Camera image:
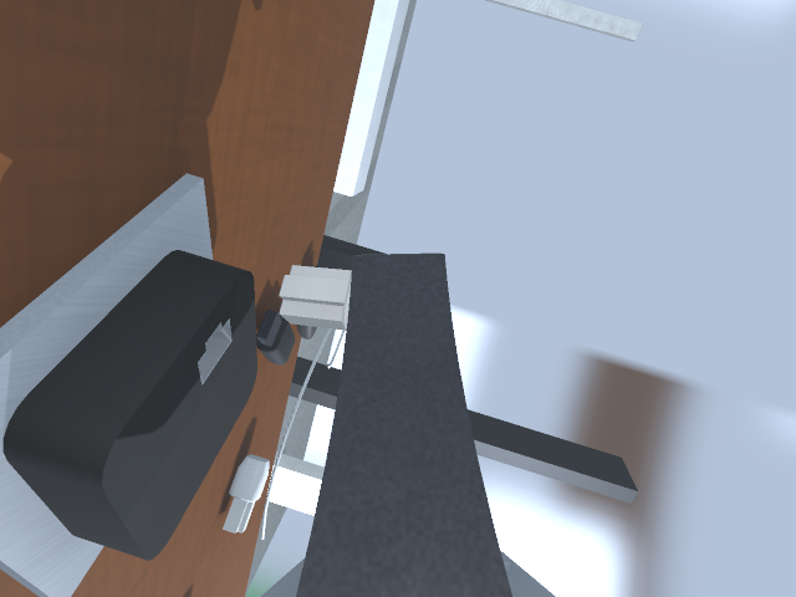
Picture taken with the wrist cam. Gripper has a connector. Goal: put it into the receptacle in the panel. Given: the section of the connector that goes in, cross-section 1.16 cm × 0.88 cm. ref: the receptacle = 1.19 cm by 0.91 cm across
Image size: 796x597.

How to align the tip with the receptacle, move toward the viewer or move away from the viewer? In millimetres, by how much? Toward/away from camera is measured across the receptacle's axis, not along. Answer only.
Toward, 1.7 mm
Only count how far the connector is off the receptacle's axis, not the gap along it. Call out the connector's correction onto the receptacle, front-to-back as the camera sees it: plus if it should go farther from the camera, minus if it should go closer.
-1.7 mm
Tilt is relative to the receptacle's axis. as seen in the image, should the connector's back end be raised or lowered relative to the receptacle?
it should be lowered.
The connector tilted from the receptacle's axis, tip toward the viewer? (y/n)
No
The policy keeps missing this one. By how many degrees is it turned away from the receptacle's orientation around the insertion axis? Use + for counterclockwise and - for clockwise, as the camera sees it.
27°
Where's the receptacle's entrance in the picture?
(215, 351)
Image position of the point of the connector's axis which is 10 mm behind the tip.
(332, 299)
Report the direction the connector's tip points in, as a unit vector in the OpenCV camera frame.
[-0.97, -0.10, 0.21]
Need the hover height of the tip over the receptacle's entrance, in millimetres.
11.0 mm
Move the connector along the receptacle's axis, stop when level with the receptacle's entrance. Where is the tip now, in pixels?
(244, 280)
